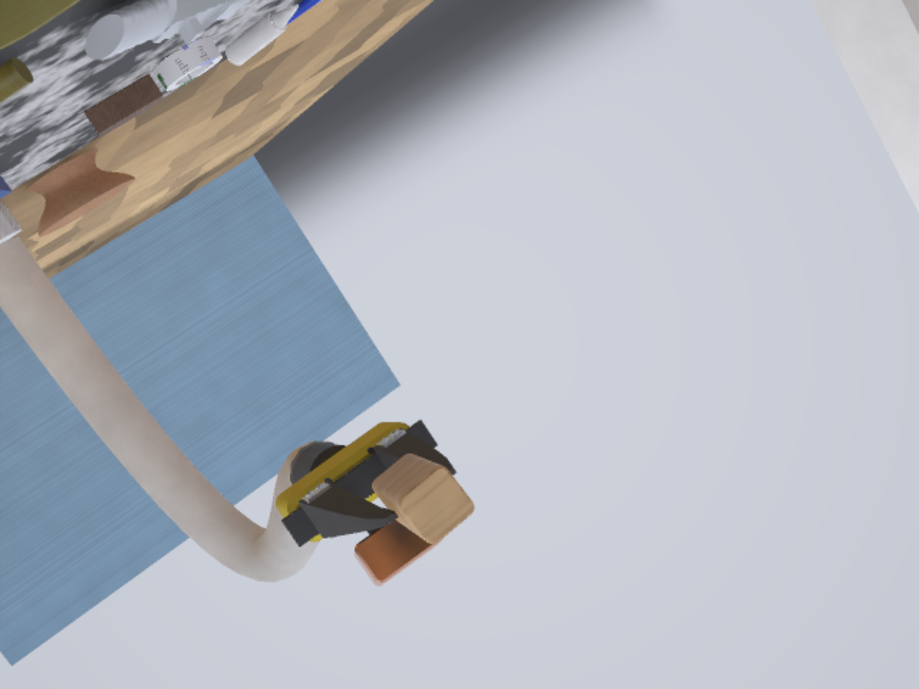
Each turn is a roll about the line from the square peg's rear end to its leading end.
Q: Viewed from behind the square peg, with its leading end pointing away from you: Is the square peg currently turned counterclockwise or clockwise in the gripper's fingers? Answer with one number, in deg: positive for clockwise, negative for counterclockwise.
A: 4
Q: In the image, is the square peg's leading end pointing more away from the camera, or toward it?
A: toward
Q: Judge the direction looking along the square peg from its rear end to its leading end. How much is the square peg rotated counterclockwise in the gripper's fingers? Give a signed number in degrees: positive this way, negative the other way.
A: -4
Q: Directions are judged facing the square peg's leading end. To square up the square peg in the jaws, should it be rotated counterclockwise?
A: no
